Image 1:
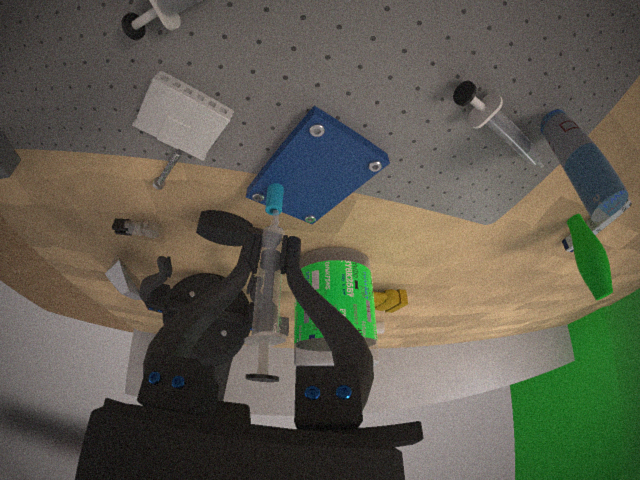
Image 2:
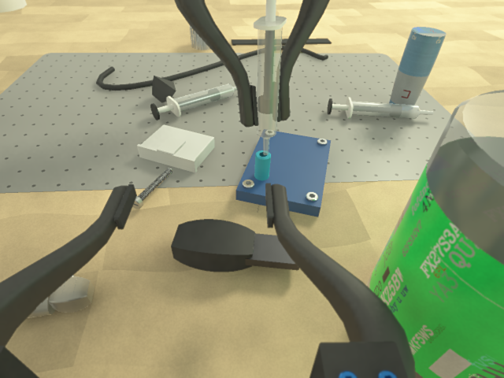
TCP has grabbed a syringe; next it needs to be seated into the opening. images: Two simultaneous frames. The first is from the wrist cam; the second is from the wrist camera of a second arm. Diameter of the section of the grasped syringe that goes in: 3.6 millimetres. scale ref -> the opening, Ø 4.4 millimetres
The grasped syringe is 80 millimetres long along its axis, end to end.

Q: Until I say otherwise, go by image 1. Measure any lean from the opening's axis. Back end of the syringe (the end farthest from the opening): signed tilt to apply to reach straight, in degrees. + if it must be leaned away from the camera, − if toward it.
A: 4°
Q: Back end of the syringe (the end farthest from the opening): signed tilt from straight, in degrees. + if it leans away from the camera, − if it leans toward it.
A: -4°
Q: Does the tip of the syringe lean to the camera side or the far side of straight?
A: It leans to the far side, by 4°.
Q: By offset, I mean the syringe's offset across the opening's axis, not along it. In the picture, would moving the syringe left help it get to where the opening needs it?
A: Yes
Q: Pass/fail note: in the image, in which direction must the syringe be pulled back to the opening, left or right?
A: Left
